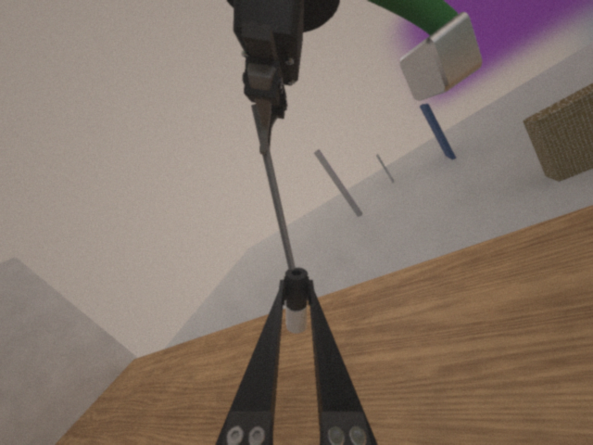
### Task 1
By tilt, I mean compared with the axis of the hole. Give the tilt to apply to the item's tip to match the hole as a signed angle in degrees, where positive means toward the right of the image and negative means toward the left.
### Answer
-10.7°
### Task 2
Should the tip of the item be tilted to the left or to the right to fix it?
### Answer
The tip should be tilted to the left.
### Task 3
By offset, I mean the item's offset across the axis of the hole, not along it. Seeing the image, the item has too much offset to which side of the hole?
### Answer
The left
